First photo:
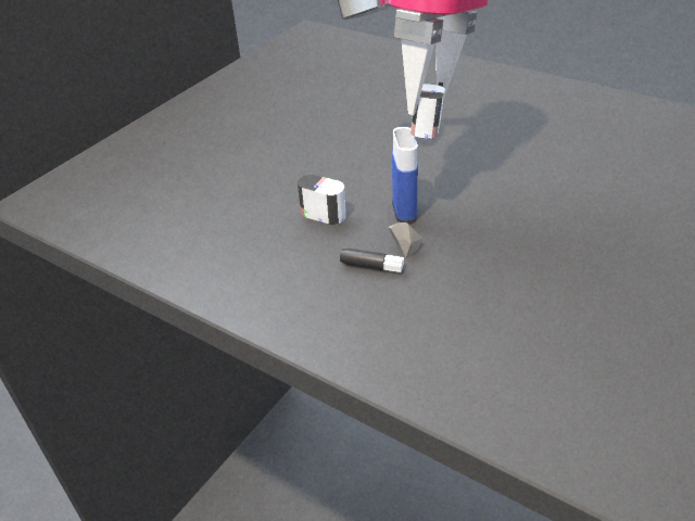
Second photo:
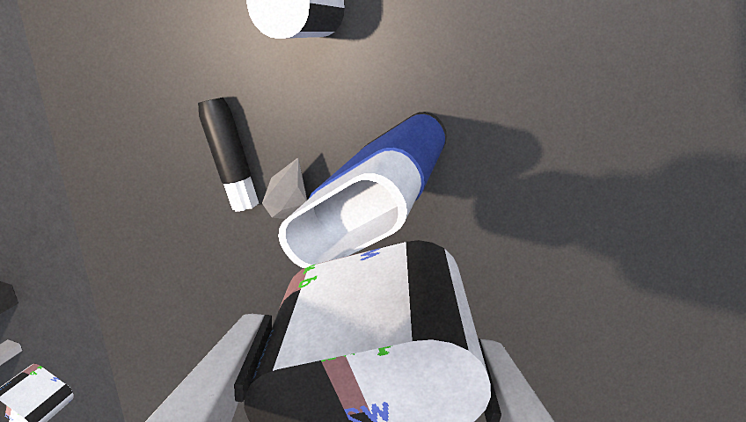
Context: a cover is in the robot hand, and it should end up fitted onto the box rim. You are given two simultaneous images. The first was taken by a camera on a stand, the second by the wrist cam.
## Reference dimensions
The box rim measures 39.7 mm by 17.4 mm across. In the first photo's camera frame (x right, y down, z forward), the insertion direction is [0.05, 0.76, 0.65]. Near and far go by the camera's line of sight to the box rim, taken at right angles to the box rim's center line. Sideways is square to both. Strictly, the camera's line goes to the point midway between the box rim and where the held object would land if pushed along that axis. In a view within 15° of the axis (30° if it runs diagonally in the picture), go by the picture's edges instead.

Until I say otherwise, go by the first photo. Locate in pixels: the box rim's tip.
x=404, y=138
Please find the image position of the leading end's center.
x=425, y=130
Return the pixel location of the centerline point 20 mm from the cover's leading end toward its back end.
x=428, y=107
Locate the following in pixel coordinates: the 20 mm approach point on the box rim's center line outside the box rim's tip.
x=405, y=117
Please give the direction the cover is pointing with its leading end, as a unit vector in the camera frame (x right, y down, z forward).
[-0.07, 0.87, 0.48]
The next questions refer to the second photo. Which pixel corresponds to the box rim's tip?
x=338, y=225
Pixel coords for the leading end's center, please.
x=372, y=289
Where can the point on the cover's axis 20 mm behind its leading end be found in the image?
x=367, y=346
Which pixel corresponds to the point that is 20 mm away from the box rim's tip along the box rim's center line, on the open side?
x=306, y=264
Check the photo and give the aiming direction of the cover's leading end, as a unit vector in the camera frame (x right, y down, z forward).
[0.05, -0.40, 0.91]
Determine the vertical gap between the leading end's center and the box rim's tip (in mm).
6 mm
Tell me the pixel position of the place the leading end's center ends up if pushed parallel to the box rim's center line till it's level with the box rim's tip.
x=378, y=277
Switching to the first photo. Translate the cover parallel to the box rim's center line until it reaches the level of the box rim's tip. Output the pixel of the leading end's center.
x=425, y=135
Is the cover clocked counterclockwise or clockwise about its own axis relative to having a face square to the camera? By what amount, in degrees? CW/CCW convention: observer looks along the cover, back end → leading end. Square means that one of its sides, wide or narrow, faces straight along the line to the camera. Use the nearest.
Clockwise, 3°
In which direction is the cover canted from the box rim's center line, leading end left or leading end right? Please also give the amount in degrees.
Left, 6°
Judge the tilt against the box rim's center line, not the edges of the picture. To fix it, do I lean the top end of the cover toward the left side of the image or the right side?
Left side
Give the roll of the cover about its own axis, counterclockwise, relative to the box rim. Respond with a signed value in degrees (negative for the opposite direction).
-17
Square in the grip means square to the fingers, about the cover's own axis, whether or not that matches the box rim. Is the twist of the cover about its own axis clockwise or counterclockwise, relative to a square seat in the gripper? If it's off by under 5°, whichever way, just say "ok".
Counterclockwise
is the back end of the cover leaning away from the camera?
yes
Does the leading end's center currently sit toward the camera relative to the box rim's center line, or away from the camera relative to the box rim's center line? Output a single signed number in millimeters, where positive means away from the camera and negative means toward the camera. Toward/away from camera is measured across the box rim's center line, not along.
4
